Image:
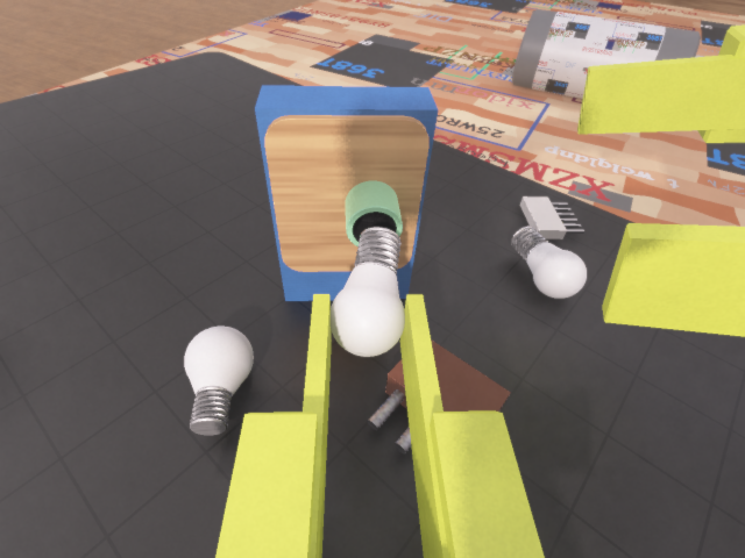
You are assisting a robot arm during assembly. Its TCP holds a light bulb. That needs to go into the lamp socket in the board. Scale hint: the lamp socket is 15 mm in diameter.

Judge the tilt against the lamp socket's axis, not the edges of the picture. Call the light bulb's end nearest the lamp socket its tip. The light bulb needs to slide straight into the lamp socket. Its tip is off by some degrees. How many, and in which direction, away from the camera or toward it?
15.3 degrees, toward the camera.
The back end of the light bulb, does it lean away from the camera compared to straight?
Yes
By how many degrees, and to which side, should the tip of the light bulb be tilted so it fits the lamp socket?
13.9° to the left
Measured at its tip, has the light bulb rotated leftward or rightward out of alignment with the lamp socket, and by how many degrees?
Rightward, 13.9°
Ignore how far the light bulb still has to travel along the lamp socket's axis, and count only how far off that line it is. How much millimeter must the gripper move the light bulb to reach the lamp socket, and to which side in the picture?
1.7 mm to the left
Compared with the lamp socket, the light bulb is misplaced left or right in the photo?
Right
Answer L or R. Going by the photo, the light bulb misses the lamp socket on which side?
R
